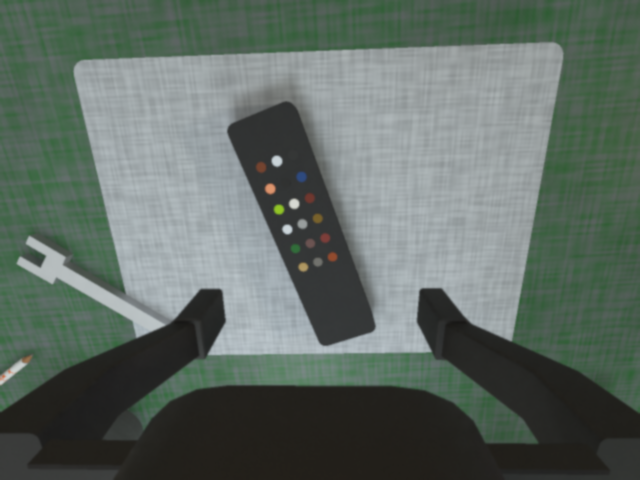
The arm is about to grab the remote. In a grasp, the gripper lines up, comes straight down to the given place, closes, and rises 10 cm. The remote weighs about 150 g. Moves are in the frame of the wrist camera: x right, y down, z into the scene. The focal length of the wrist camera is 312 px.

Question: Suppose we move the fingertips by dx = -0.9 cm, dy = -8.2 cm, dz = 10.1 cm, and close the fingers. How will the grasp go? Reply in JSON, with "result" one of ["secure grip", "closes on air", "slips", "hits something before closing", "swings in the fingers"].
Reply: {"result": "hits something before closing"}
